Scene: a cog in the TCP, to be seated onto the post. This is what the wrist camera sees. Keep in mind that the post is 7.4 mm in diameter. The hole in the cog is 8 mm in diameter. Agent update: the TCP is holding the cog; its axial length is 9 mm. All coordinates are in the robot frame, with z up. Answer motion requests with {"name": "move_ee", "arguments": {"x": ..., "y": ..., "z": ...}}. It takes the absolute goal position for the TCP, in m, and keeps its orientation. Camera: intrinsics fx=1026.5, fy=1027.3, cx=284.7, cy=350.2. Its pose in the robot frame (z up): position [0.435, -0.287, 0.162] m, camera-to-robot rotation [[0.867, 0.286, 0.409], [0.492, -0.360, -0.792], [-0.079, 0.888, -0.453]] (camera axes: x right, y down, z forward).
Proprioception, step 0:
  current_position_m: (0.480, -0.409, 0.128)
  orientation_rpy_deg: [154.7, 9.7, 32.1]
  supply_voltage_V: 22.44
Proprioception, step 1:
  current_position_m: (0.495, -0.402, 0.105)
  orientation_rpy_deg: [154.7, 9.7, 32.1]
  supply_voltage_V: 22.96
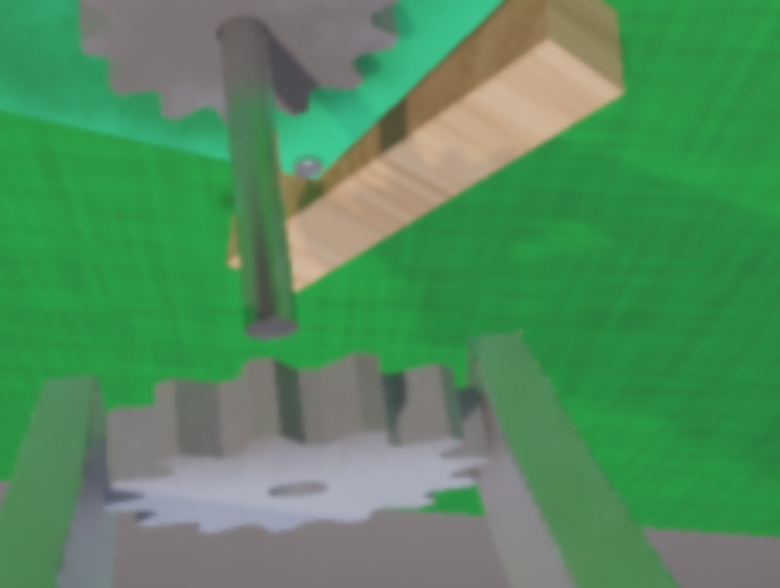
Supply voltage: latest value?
22.96 V

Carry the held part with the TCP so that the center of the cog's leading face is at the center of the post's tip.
{"name": "move_ee", "arguments": {"x": 0.491, "y": -0.402, "z": 0.092}}

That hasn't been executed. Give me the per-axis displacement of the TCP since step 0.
(0.015, 0.007, -0.023)

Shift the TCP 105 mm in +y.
{"name": "move_ee", "arguments": {"x": 0.495, "y": -0.297, "z": 0.105}}
